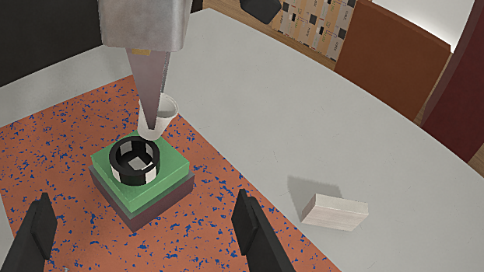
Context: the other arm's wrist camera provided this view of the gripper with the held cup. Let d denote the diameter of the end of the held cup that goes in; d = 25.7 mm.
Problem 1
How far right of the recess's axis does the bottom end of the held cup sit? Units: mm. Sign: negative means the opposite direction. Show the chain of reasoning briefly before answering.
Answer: Tip at x=149, y=131, recess at x=134, y=154
Gap along the axis ≈ 5.0 mm
Pushed straight in, it lands at x=149, y=134
Its miss has a component of 16.6 px right
Scale that way ≈ 0.96 px/mm
Offset = 16.6 / 0.96 = 17.3 mm
Answer: 17.3
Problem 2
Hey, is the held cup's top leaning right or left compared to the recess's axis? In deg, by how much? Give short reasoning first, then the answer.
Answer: Tip at x=149, y=131
30 mm back along its center line: x=156, y=111
If it were straight, that would be at x=147, y=110
The difference has a component of 8.8 px right
At about 1.01 px/mm, that's 8.8 / 1.01 = 8.7 mm
Its top leans asin(8.7 / 30) = 17° that way, so its tip points left
Answer: Right, 17°
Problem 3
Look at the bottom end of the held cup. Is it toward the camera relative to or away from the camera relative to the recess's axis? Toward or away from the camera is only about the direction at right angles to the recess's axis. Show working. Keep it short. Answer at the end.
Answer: Tip at x=149, y=131, recess at x=134, y=154
Gap along the axis ≈ 5.0 mm
Pushed straight in, it lands at x=149, y=134
Its miss has a component of 18.9 px away from the camera
Scale that way ≈ 0.73 px/mm
Offset = 18.9 / 0.73 = 25.9 mm
Answer: Away
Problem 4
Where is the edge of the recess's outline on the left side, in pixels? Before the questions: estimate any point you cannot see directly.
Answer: x=115, y=156
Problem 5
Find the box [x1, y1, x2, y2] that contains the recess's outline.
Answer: [115, 140, 153, 170]
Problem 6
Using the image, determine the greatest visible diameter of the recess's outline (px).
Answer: 38 px
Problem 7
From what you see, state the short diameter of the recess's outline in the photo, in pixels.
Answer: 29 px
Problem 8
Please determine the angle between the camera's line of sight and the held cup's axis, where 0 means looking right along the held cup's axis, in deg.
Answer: 46°
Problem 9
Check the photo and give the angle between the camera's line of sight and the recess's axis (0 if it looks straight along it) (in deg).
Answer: 39°
